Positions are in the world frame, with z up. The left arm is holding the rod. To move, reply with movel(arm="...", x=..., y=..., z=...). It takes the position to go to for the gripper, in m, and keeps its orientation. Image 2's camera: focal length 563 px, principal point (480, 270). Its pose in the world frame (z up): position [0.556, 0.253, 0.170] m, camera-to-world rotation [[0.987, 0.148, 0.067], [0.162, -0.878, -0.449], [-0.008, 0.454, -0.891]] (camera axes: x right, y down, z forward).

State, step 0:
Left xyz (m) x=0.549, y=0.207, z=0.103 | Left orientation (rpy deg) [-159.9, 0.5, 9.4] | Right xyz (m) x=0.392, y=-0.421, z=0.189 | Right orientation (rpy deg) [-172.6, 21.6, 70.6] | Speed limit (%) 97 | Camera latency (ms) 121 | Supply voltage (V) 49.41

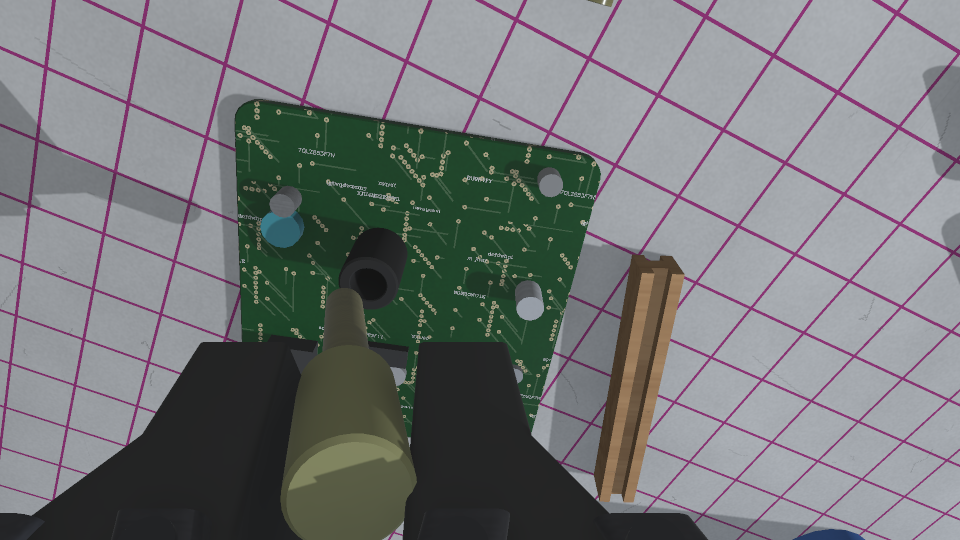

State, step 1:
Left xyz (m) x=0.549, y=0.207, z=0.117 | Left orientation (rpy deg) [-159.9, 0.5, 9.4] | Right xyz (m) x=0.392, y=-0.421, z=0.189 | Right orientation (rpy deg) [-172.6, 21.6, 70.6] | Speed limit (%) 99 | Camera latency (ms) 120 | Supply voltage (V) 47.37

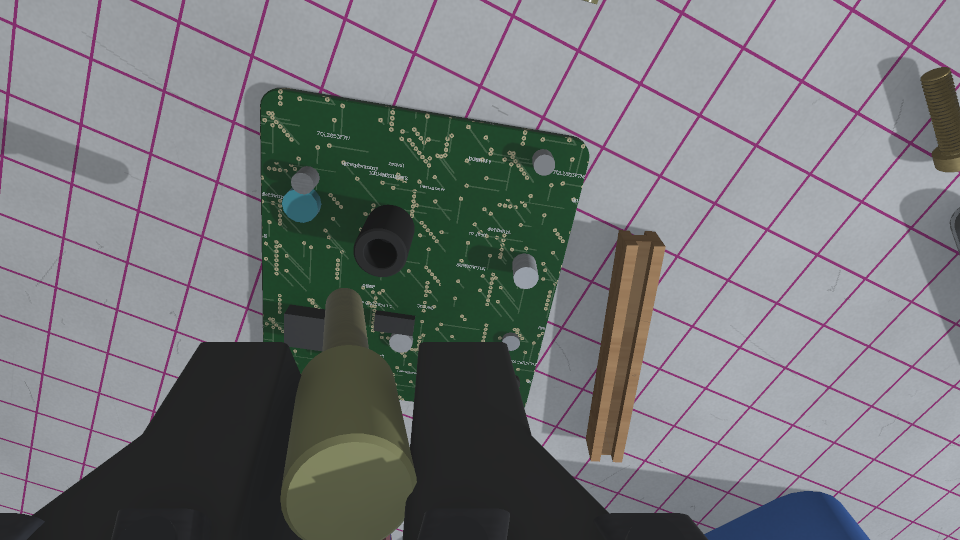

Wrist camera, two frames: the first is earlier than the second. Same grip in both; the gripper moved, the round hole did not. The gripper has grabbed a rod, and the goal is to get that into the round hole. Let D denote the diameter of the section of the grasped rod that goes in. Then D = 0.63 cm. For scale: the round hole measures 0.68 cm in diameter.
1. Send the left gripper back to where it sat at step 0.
movel(arm="left", x=0.549, y=0.207, z=0.103)
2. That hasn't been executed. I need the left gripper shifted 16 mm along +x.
movel(arm="left", x=0.565, y=0.207, z=0.117)
